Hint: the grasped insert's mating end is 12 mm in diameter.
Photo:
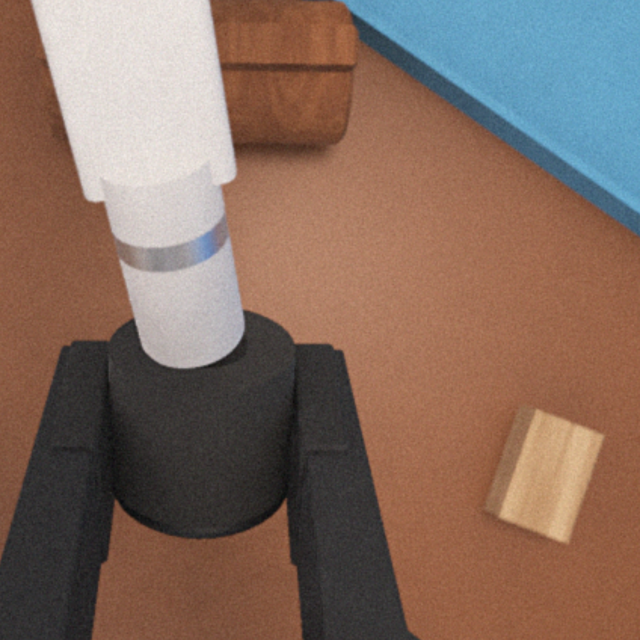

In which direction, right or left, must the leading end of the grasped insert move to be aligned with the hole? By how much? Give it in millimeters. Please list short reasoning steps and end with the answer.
Tip at (193, 334), hole at (201, 344)
Gap along the axis ≈ 13.2 mm
Pushed straight in, it lands at (192, 432)
Its miss has a component of 8.3 px left
Scale that way ≈ 7.64 px/mm
Offset = 8.3 / 7.64 = 1.1 mm
Answer: 1.1 mm right

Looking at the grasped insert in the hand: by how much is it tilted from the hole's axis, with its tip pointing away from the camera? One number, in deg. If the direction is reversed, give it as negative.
12

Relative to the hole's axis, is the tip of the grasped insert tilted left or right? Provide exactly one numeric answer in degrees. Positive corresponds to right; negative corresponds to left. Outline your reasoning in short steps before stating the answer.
Tip at (193, 334)
30 mm back along its center line: (141, 94)
If it were straight, that would be at (194, 71)
The difference has a component of 51.0 px left
At about 10.14 px/mm, that's 51.0 / 10.14 = 5.0 mm
Its back end leans asin(5.0 / 30) = 10° that way, so its tip points right
Answer: 10

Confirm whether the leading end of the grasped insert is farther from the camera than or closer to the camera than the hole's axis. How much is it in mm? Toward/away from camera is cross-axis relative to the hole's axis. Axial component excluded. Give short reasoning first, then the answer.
Tip at (193, 334), hole at (201, 344)
Gap along the axis ≈ 13.2 mm
Pushed straight in, it lands at (192, 432)
Its miss has a component of 87.0 px closer to the camera
Scale that way ≈ 3.92 px/mm
Offset = 87.0 / 3.92 = 22.2 mm
Answer: 22.2 mm closer
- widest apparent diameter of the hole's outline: 94 px
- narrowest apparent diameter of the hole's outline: 44 px
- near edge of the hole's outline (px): (202, 368)
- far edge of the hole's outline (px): (201, 323)
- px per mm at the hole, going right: 7.0
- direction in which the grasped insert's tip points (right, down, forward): [0.15, 0.81, 0.56]
